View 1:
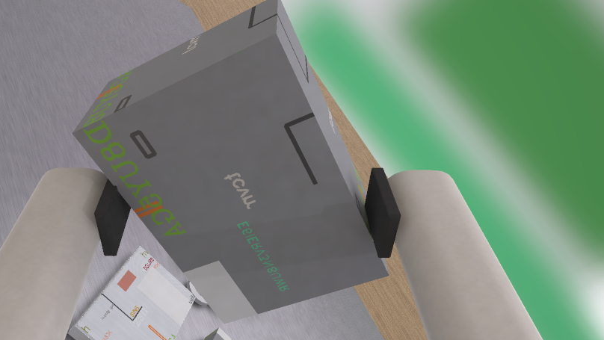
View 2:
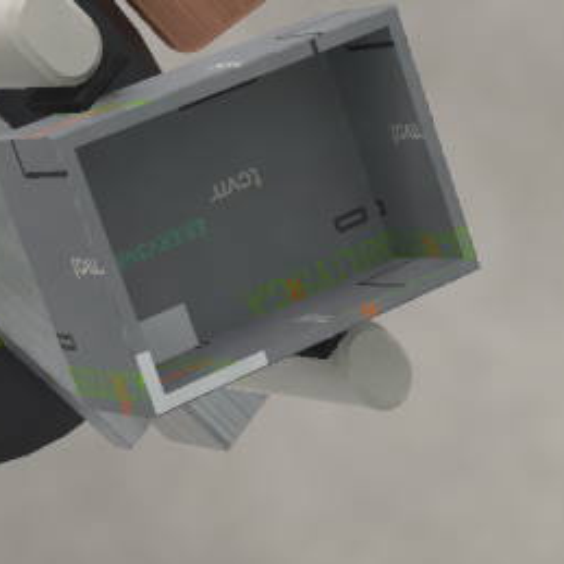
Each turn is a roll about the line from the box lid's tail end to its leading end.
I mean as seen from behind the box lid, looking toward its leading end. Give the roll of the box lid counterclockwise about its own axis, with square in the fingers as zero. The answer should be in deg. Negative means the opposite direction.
27.5
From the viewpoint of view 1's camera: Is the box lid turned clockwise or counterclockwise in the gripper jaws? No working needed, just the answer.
counterclockwise
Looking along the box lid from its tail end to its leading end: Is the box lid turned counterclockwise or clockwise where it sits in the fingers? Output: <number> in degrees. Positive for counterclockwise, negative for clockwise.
27.5
